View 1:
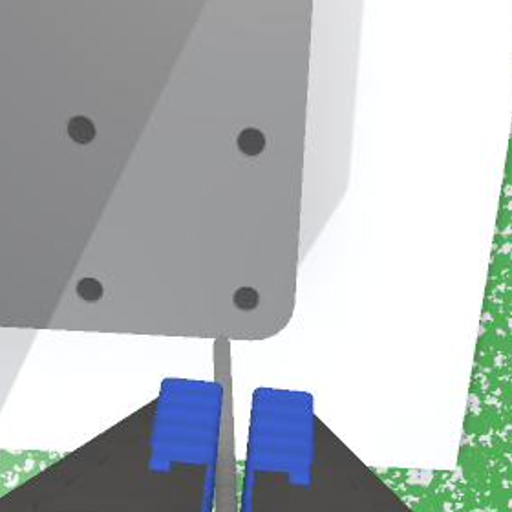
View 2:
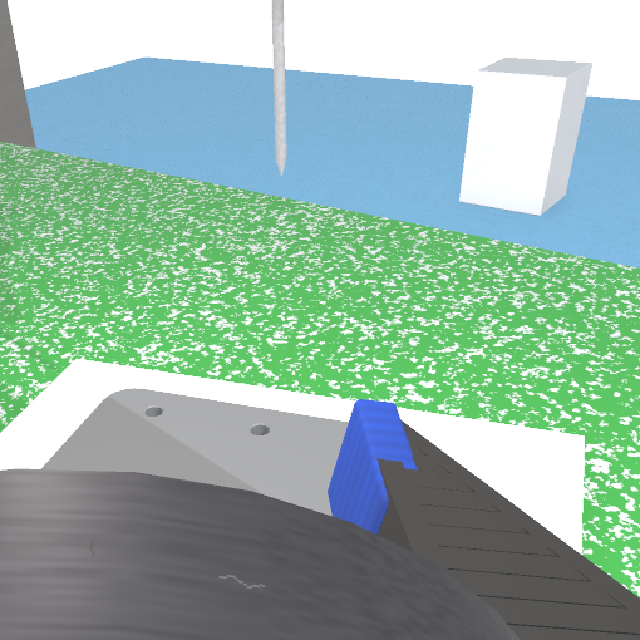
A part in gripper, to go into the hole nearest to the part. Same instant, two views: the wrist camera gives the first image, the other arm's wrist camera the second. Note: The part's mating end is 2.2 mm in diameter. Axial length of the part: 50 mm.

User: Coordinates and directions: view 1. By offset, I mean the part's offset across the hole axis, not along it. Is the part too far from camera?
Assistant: Yes
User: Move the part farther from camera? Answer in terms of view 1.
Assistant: No
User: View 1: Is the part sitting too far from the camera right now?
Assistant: Yes
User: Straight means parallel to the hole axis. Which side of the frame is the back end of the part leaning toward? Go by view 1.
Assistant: Right
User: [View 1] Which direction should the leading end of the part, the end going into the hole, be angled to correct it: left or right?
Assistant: right
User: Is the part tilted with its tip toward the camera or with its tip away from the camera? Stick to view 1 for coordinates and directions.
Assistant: It's tilted 2.4° with its tip away from the camera.
